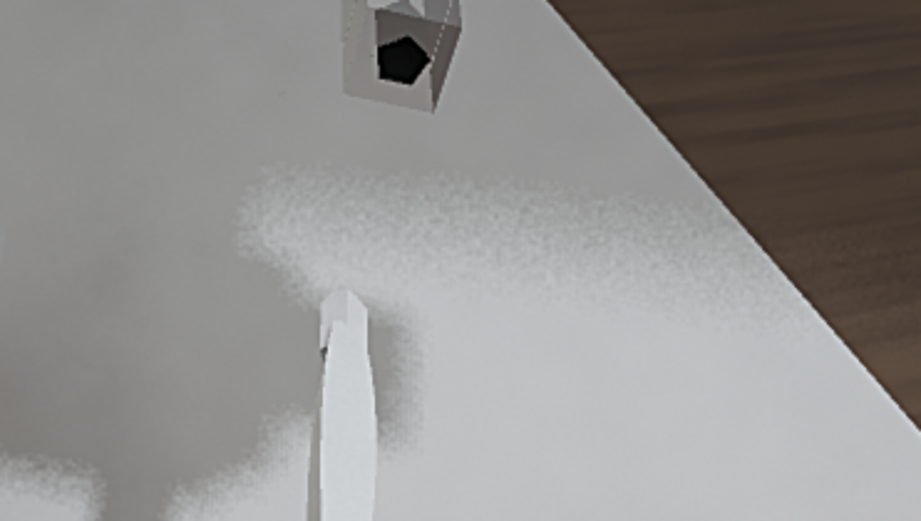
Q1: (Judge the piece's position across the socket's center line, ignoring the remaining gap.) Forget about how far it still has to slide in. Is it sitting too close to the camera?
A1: No
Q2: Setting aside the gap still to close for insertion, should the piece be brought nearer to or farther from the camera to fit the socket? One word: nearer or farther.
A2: nearer
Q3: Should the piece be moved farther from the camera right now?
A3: No
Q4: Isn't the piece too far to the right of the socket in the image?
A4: No
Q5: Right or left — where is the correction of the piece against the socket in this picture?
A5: Right
